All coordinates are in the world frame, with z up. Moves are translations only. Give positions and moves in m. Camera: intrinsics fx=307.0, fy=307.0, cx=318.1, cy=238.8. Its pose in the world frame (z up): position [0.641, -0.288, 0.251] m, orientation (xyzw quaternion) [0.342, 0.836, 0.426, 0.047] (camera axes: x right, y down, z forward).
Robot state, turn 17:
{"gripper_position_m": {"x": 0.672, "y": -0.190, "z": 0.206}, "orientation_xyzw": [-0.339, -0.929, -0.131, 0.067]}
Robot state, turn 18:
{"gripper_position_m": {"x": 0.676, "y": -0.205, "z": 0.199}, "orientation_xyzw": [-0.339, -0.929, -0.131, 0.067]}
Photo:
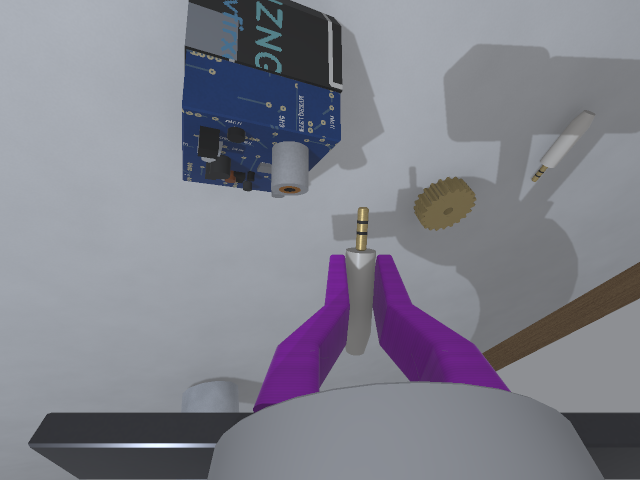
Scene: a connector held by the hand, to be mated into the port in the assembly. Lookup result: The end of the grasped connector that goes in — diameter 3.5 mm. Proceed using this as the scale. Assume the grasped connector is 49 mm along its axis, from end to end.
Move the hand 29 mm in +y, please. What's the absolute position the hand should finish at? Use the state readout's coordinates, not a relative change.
{"x": 0.676, "y": -0.176, "z": 0.199}

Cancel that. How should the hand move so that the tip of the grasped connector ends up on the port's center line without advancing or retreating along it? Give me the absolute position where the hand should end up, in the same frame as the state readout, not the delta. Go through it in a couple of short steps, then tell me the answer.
Now at {"x": 0.676, "y": -0.205, "z": 0.199}
Move by {"x": 0.023, "y": -0.008, "z": -0.010}
x: 0.676 + 0.023 = 0.699
y: -0.205 - 0.008 = -0.213
z: 0.199 - 0.010 = 0.189
Answer: {"x": 0.699, "y": -0.213, "z": 0.189}

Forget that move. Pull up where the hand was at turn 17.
{"x": 0.672, "y": -0.190, "z": 0.206}

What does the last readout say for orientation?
[-0.339, -0.929, -0.131, 0.067]

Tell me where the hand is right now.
{"x": 0.676, "y": -0.205, "z": 0.199}
